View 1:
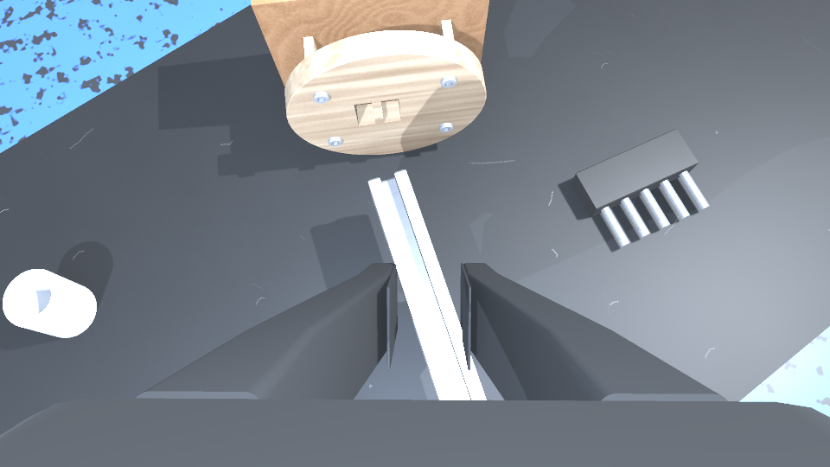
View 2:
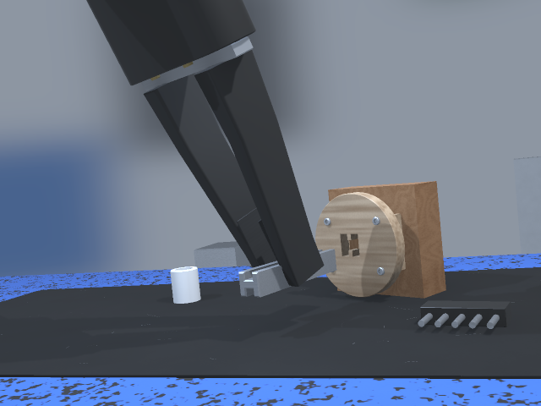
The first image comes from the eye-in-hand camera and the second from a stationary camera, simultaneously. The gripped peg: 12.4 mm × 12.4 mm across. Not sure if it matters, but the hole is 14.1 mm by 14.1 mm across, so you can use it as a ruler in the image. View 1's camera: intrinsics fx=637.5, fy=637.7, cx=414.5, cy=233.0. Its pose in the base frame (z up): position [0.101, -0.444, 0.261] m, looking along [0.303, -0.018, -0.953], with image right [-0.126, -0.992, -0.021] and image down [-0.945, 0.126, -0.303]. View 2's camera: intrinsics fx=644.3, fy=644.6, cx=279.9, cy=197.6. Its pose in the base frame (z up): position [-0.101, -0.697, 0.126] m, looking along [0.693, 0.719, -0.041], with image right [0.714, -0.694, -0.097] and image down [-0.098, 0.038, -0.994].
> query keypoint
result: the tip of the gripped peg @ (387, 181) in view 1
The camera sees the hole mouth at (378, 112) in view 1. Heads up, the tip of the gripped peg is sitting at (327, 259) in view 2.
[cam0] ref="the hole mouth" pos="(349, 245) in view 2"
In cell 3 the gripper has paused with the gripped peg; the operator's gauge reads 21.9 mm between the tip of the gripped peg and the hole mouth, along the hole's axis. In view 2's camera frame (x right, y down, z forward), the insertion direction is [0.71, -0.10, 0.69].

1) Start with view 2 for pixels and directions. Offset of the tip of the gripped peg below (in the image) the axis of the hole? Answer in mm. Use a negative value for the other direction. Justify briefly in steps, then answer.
Leading end at (327, 259), hole at (349, 245)
Gap along the axis ≈ 21.9 mm
Pushed straight in, it lands at (350, 253)
Its miss has a component of 8.4 px down in the image
Scale that way ≈ 1.64 px/mm
Offset = 8.4 / 1.64 = 5.1 mm
Answer: 5.1
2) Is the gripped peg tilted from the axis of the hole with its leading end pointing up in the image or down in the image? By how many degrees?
2 degrees up
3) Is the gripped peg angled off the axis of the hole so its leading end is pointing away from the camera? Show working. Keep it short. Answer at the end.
Leading end at (327, 259)
50 mm back along its center line: (278, 275)
If it were straight, that would be at (265, 274)
The difference has a component of 11.6 px towards the camera
At about 1.26 px/mm, that's 11.6 / 1.26 = 9.2 mm
Its rear end leans asin(9.2 / 50) = 11° that way, so its leading end points away from the camera
Answer: Yes
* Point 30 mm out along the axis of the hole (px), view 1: (388, 199)
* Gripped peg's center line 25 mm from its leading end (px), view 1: (411, 252)
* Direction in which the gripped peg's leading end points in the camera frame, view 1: [-0.31, -0.90, 0.30]
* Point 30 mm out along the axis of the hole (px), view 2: (316, 252)
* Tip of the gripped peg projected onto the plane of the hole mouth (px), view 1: (380, 120)
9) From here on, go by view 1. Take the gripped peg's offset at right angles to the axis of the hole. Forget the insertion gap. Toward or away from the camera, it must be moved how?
Toward the camera
